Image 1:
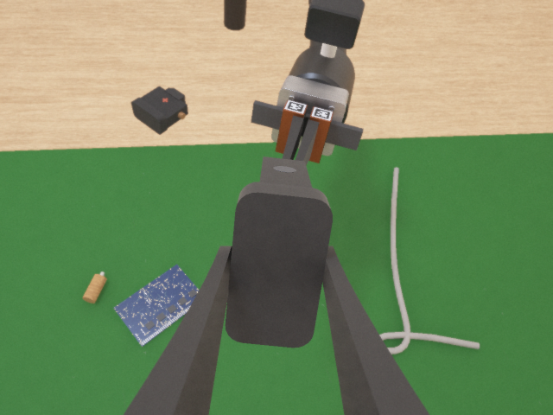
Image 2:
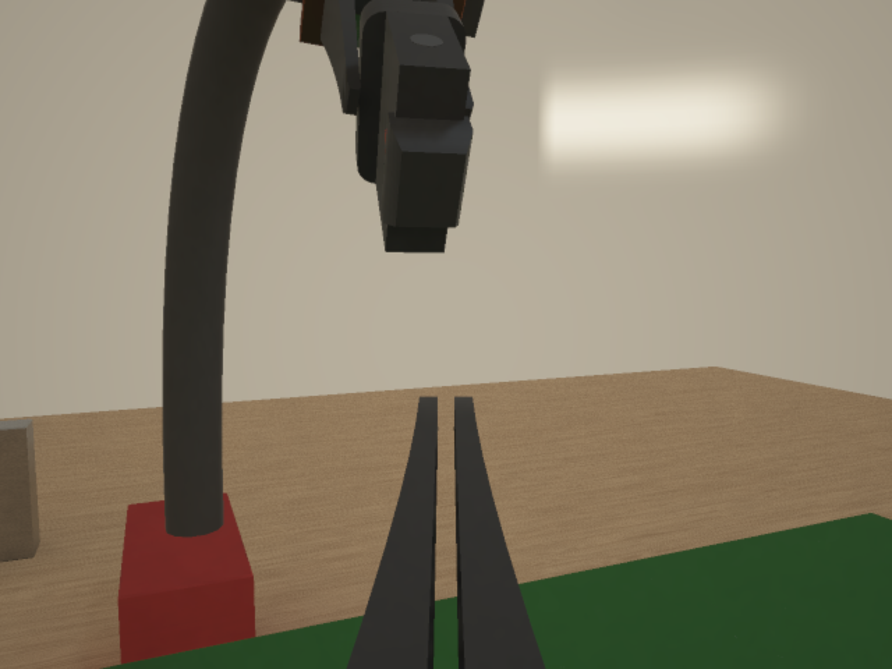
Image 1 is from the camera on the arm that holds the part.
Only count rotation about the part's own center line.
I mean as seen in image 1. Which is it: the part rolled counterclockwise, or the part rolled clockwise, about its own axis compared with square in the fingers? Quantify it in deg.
clockwise, 6.6°

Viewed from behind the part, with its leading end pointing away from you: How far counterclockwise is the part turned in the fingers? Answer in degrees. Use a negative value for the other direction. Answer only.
-6.6

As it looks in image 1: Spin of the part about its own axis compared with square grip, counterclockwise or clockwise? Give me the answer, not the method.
clockwise
